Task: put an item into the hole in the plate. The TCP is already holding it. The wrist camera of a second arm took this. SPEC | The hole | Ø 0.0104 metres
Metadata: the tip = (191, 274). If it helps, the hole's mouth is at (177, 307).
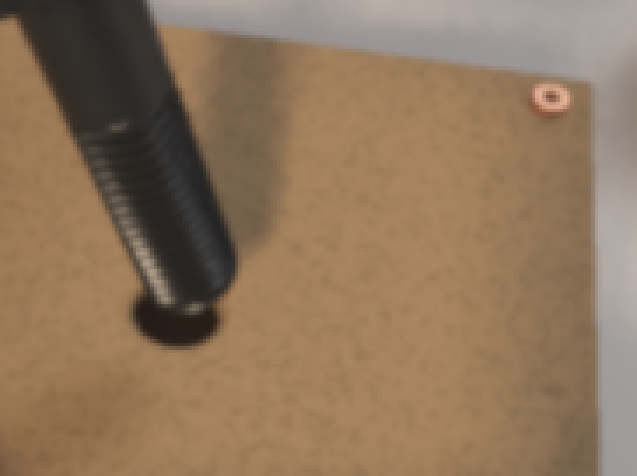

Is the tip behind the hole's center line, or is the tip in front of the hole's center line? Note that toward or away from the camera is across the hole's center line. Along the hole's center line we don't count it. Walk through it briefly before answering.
Tip at (191, 274), hole at (177, 307)
Gap along the axis ≈ 12.6 mm
Pushed straight in, it lands at (180, 345)
Its miss has a component of 37.8 px toward the viewer
Scale that way ≈ 7.2 px/mm
Offset = 37.8 / 7.2 = 5.2 mm
Answer: in front
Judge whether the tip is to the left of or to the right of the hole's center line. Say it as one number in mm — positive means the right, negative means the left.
1.0
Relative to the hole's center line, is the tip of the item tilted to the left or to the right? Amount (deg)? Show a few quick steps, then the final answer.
Tip at (191, 274)
30 mm back along its center line: (103, 62)
If it were straight, that would be at (231, 36)
The difference has a component of 121.8 px to the left
At about 12.64 px/mm, that's 121.8 / 12.64 = 9.6 mm
Its top leans asin(9.6 / 30) = 19° that way, so its tip points to the right
Answer: right, 19°
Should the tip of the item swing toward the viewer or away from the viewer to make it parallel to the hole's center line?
toward
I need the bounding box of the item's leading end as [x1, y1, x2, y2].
[146, 236, 238, 314]
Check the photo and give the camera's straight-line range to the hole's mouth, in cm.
12.9 cm
